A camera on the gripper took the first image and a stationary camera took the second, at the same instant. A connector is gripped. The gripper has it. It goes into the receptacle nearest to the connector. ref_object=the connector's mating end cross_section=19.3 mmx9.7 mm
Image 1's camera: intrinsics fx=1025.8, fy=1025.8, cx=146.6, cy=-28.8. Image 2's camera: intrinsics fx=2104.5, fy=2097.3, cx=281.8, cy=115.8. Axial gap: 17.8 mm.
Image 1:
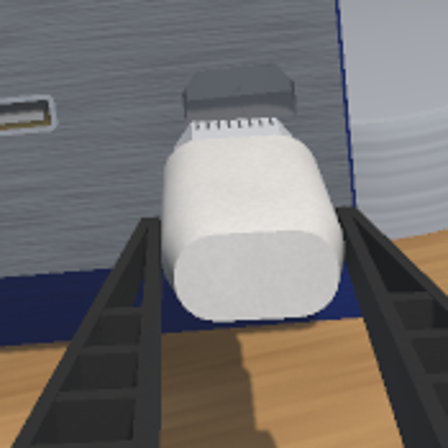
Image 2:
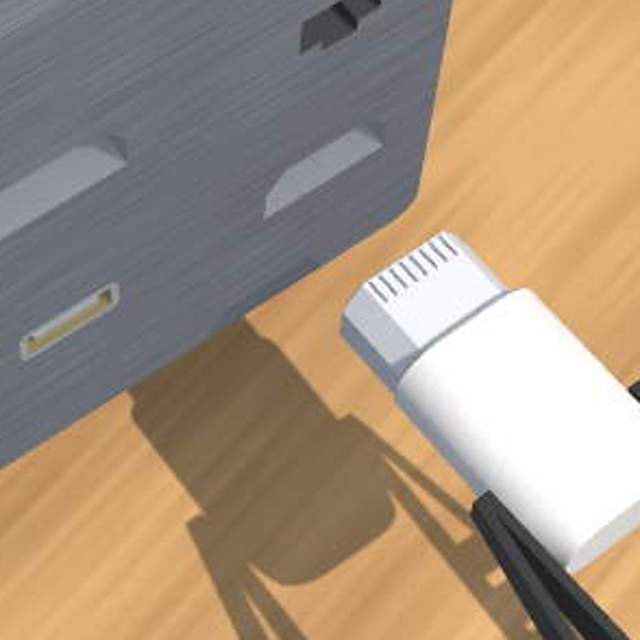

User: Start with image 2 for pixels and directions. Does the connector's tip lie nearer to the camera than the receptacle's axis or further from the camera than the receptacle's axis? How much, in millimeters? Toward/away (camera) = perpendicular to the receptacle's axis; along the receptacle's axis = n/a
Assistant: further, 2 mm
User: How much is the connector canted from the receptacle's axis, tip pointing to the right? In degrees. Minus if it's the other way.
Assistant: -3
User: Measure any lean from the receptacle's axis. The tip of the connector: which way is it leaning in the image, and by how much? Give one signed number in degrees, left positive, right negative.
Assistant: 3°
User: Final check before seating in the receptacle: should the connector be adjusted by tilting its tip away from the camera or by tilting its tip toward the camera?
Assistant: It should be adjusted by tilting its tip 2° toward the camera.
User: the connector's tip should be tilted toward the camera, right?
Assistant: yes
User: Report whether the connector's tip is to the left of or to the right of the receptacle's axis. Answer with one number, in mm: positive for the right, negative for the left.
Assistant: -2
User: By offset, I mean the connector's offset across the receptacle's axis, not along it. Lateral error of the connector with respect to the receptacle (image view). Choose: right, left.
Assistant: Left
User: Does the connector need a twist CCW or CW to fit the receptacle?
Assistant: It needs a 3° twist CCW.
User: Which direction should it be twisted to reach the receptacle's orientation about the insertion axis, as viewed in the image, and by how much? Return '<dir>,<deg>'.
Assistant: counterclockwise,3
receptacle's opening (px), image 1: (238, 93)
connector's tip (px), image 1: (234, 147)
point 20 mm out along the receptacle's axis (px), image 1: (242, 139)
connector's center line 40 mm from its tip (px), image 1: (254, 264)
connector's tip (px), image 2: (398, 275)
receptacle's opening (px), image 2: (326, 163)
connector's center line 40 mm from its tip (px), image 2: (608, 503)
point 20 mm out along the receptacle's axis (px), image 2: (418, 275)
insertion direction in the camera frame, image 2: [-0.58, -0.71, 0.40]
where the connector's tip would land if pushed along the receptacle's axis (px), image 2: (317, 177)
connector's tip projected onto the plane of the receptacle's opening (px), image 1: (232, 106)
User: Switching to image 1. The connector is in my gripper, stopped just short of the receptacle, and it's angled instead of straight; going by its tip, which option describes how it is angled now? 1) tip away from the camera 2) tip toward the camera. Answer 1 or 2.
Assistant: 1
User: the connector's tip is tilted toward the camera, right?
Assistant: no
